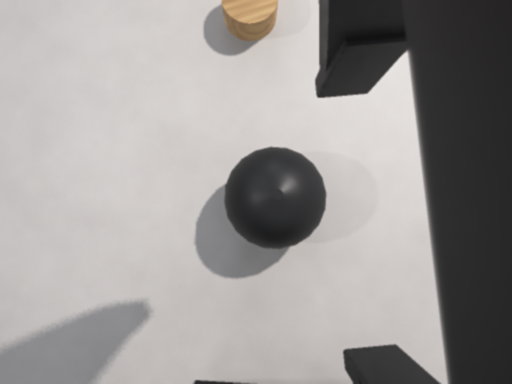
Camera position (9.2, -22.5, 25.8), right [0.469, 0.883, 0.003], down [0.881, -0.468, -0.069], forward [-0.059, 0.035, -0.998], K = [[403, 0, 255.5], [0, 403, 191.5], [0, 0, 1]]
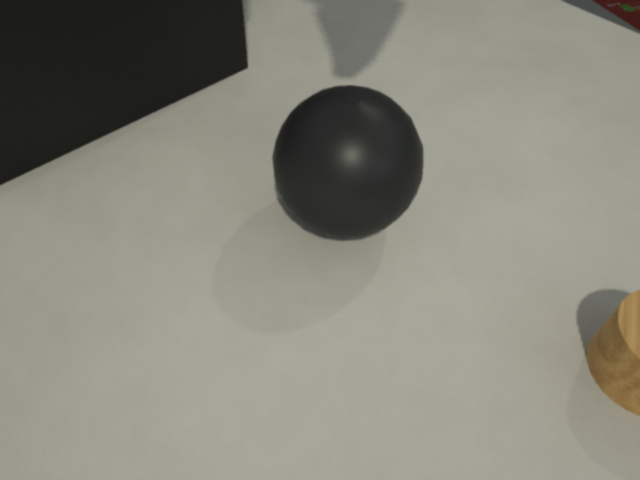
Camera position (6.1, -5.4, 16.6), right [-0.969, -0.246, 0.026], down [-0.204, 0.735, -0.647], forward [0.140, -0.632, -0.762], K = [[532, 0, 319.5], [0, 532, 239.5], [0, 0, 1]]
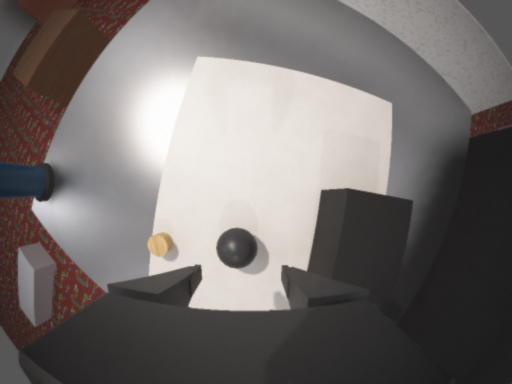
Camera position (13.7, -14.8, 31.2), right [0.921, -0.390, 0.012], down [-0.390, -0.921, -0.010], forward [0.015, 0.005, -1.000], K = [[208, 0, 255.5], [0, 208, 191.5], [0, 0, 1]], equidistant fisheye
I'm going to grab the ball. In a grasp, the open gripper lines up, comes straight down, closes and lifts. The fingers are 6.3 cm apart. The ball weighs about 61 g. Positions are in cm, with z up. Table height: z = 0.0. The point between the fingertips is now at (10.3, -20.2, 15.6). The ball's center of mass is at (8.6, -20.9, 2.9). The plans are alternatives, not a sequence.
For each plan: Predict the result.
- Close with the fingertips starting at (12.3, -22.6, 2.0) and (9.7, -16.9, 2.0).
It slips out as the fingers close.
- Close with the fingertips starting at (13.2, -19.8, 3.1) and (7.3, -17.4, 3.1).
A finger catches its edge, and pushes it aside.
